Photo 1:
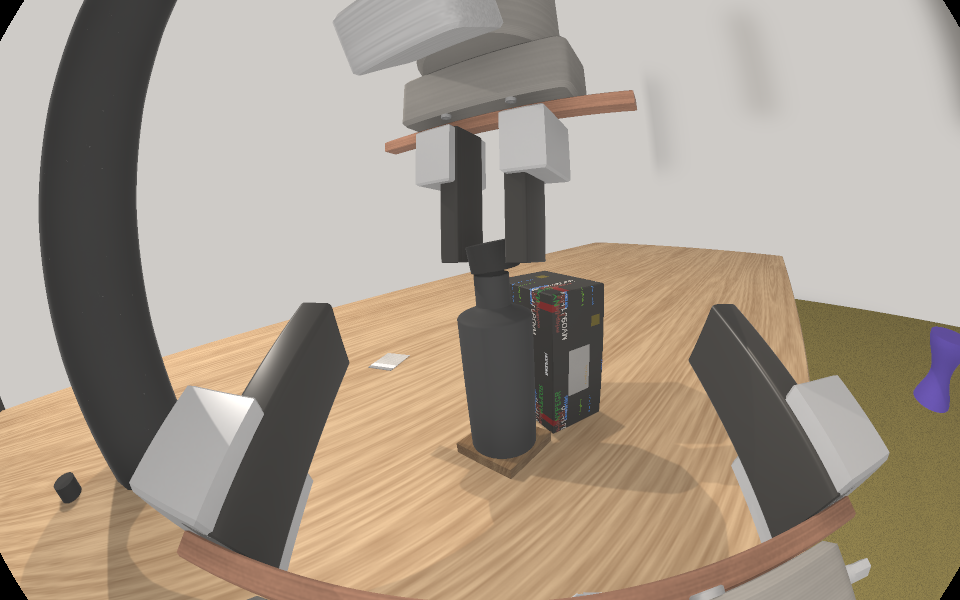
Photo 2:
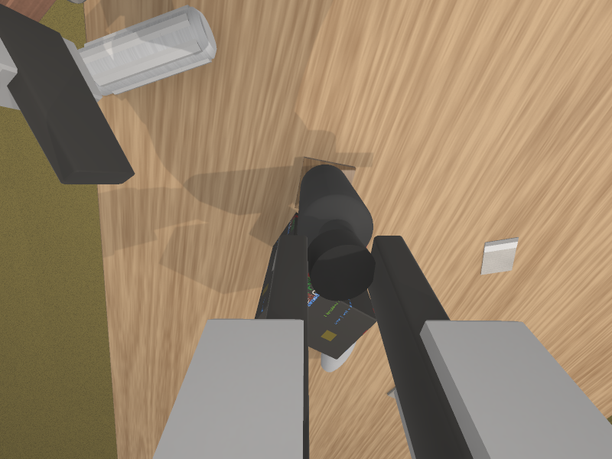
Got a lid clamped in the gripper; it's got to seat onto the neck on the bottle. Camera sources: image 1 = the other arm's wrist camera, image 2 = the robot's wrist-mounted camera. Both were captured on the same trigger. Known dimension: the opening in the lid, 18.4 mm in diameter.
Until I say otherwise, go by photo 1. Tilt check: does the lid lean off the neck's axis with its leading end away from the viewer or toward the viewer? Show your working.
If it were straight, the lid would be seen about 80° from end-on
It's seen about 84° from end-on
Its rear end leans 84 - 80 = 4° away from the viewer, so its leading end points toward the viewer
So: Toward

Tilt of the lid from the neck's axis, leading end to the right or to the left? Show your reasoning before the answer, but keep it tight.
Leading end at [495, 268]
10 mm back along its center line: [491, 247]
If it were straight, that would be at [493, 247]
The difference has a component of 2.7 px to the left
At about 2.2 px/mm, that's 2.7 / 2.2 = 1.2 mm
Its rear end leans asin(1.2 / 10) = 7° that way, so its leading end points to the right
So: Right

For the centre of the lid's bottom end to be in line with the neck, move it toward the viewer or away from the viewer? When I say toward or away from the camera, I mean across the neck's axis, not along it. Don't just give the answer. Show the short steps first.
Photo 1: leading end at [495, 268], neck at [491, 273]
Photo 2: leading end at [334, 255], neck at [340, 253]
Let g be the gap along the axis, d the offset away from photo 1's camera, and s the offset to the right in photo 1
s ≈ 2.3 mm
In photo 1 it looks 1.8 mm out along the axis: 0.98 g + 0.18 d = 1.8
In photo 2 it looks 0.5 mm out along the axis: 0.52 g + 0.83 d + 0.2 s = 0.5
Solving: g = 2.1 mm, d = -1.2 mm
So: Away
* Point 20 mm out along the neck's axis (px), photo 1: [487, 230]
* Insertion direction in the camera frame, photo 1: [0.09, 0.96, 0.25]
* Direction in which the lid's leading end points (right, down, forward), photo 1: [0.21, 0.96, 0.18]
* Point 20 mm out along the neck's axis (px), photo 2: [348, 284]
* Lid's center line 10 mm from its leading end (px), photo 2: [341, 270]
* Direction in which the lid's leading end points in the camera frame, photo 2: [-0.13, -0.42, 0.90]
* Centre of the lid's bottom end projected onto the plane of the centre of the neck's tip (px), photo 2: [334, 253]
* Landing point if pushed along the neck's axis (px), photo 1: [495, 273]

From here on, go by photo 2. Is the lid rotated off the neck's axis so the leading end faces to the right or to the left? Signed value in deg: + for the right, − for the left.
-8

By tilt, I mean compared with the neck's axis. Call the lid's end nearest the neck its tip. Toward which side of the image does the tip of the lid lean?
Left
